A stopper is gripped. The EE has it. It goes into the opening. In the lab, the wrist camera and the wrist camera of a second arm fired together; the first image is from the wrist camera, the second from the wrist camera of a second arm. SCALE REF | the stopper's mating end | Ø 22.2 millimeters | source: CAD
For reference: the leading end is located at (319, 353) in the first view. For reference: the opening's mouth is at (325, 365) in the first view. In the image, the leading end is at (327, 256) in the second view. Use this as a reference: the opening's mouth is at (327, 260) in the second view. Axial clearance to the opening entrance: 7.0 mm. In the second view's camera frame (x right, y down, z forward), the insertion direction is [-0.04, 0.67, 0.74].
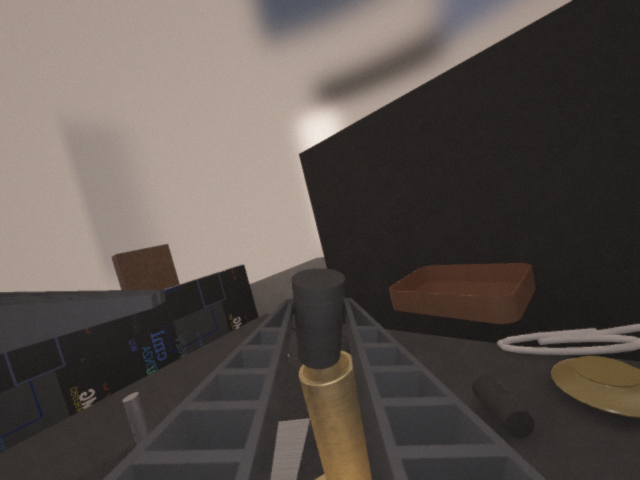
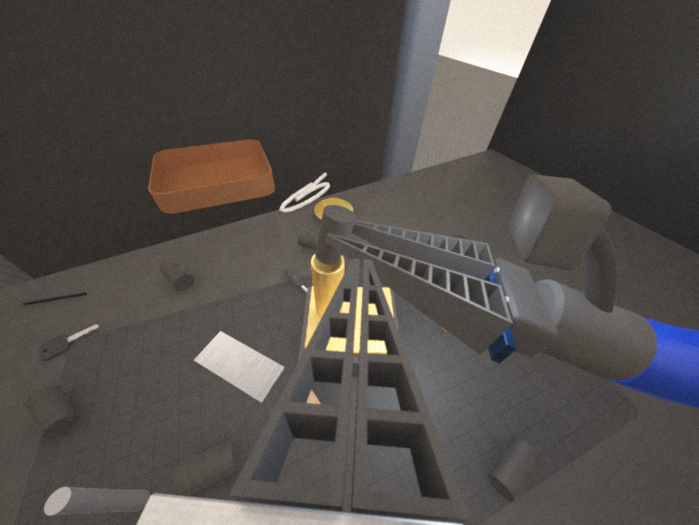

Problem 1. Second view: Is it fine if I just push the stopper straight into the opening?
No. Tilt the stopper's top 14.3° left and 8.4° toward the camera, pivoting on its leading end. Shift the stopper 2 mm away from the camera. Then push it straight in.
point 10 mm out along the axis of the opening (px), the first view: (320, 346)
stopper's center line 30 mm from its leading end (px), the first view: (318, 296)
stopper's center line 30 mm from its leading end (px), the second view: (336, 224)
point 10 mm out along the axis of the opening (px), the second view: (327, 252)
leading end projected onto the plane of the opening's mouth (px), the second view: (327, 262)
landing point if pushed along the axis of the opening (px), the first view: (322, 367)
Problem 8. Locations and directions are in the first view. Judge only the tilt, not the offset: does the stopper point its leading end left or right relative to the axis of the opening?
left
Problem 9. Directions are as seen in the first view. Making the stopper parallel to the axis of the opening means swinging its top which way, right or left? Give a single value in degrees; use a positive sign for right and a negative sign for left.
-11.6
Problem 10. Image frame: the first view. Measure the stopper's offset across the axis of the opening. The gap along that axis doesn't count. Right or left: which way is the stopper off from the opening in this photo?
It's off to the left.
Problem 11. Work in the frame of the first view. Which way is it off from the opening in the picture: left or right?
Left
